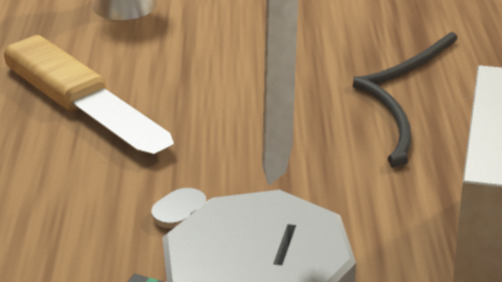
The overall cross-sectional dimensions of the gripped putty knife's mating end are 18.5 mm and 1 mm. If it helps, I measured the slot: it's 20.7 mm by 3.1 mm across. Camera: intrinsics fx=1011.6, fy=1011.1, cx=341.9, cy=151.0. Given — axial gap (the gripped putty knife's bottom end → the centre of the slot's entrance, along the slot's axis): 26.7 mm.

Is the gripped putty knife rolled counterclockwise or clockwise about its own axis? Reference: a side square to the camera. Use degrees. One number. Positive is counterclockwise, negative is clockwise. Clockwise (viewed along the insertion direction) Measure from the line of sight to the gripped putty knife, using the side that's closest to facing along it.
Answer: -27
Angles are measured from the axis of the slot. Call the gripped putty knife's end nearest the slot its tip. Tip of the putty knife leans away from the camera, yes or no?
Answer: No
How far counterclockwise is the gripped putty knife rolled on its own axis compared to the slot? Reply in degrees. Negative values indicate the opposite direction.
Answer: -14
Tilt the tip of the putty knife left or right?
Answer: Right
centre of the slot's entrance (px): (284, 244)
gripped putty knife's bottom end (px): (276, 178)
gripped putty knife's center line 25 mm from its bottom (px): (279, 103)
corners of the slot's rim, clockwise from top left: (287, 223), (296, 225), (282, 265), (272, 264)
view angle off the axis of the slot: 50 degrees
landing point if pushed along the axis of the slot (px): (279, 244)
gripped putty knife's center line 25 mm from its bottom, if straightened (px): (274, 110)
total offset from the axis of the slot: 1.9 mm
